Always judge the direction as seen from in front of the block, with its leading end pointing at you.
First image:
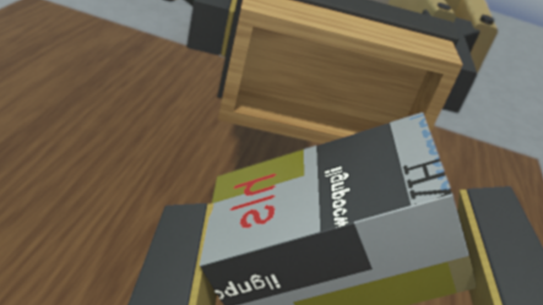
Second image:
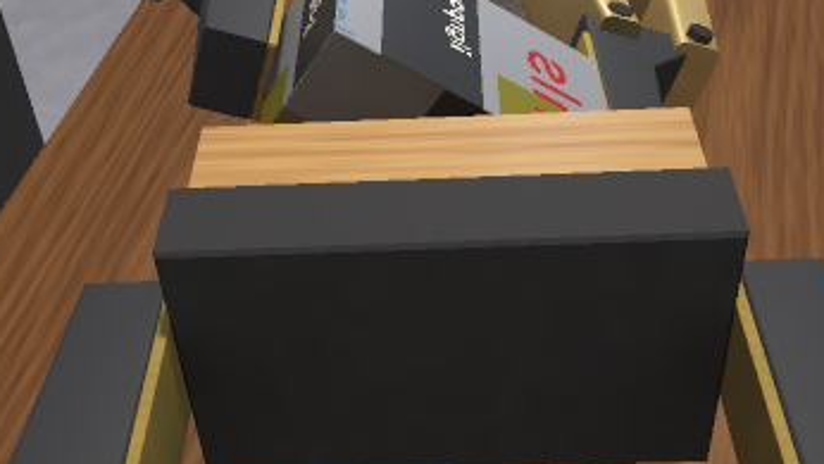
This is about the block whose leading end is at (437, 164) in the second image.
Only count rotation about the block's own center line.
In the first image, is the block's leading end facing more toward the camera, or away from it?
away
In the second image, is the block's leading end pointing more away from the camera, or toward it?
toward
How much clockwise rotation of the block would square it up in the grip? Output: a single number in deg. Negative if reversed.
-15
